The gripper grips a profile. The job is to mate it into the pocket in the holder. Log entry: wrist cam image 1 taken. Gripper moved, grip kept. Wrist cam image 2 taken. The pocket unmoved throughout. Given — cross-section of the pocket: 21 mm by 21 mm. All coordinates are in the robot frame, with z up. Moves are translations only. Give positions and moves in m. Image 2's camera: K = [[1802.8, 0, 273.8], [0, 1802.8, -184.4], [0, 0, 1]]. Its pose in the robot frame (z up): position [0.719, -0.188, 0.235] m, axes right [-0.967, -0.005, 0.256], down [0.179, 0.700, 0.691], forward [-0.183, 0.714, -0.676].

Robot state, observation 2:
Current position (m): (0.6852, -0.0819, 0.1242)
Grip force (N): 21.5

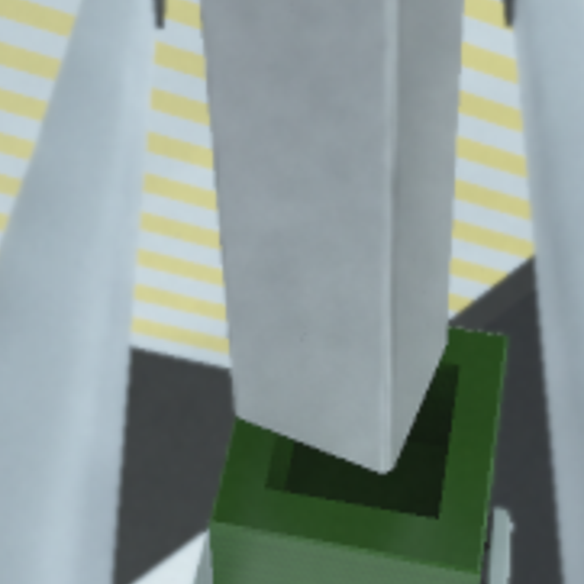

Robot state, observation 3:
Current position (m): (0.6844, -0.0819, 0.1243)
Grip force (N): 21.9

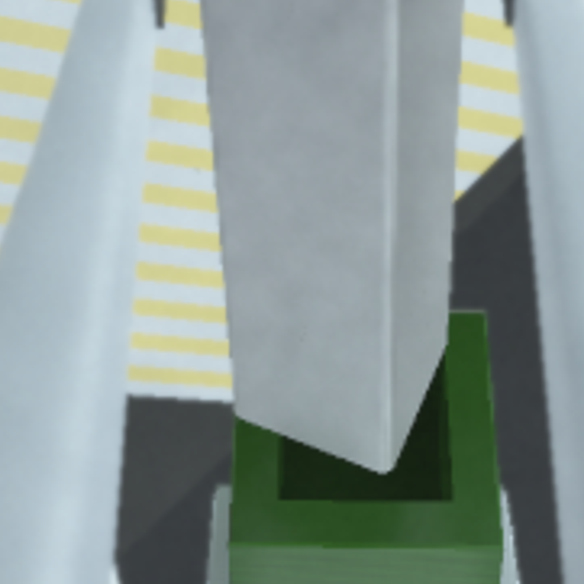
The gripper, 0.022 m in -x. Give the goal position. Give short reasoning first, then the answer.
Now at (0.6844, -0.0819, 0.1243)
Move by (-0.0220, 0.0000, 0.0000)
x: 0.6844 - 0.0220 = 0.6624
y: -0.0819 + 0.0000 = -0.0819
z: 0.1243 + 0.0000 = 0.1243
=> (0.6624, -0.0819, 0.1243)
